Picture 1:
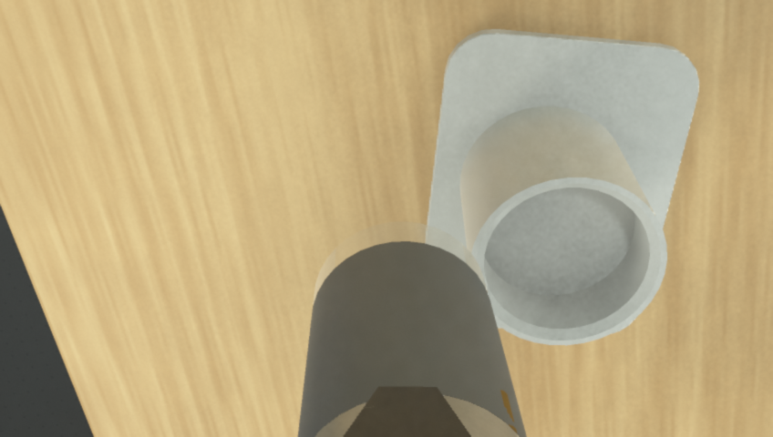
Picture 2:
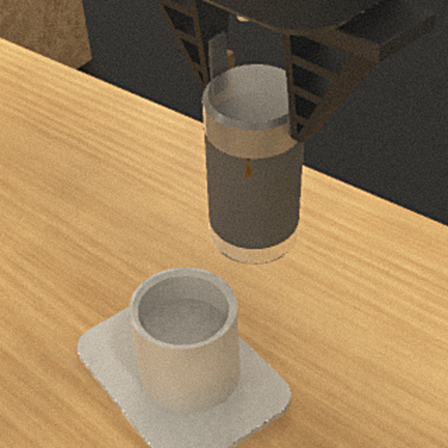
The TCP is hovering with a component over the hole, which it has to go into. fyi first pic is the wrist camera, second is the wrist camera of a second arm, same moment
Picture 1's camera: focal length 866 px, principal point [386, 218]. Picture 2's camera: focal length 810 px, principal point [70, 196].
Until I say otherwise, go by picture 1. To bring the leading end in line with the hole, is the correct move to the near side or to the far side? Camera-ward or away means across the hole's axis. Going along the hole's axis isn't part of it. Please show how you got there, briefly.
Picture 1: leading end at [400, 295], hole at [567, 265]
Picture 2: leading end at [253, 233], hole at [182, 306]
Let g be the gap along the axis, d the offset away from picture 1's camera, and s the offset to the right in picture 1
s ≈ -37.2 mm
In picture 1 it looks -3.8 mm out along the axis: 0.54 g + 0.83 d + 0.14 s = -3.8
In picture 2 it looks 32.7 mm across the axis (right is positive): -0.72 d - 0.69 s = 32.7
Solving: g = 17.6 mm, d = -9.8 mm
Final answer: Far side
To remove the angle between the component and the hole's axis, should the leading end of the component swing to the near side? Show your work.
Leading end at [400, 295]
30 mm back along its center line: [405, 376]
If it were straight, that would be at [398, 386]
The difference has a component of 8.7 px to the near side
At about 4.47 px/mm, that's 8.7 / 4.47 = 1.9 mm
Its rear end leans asin(1.9 / 30) = 4° that way, so its leading end points to the far side
Final answer: Yes
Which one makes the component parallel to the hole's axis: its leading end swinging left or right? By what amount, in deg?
Right, 3°
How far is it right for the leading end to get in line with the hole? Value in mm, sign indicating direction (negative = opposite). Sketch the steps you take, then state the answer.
Leading end at [400, 295], hole at [567, 265]
Gap along the axis ≈ 17.8 mm
Pushed straight in, it lands at [400, 252]
Its miss has a component of 163.2 px left
Scale that way ≈ 4.39 px/mm
Offset = 163.2 / 4.39 = 37.2 mm
Final answer: 37.2
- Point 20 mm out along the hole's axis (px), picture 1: [583, 315]
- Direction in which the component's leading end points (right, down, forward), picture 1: [-0.02, -0.40, 0.92]
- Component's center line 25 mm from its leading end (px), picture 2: [253, 192]
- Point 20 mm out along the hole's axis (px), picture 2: [178, 273]
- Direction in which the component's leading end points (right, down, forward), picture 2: [0.16, 0.69, 0.70]
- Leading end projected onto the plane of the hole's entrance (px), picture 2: [254, 263]
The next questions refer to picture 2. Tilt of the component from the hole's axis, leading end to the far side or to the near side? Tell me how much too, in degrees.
Far side, 5°
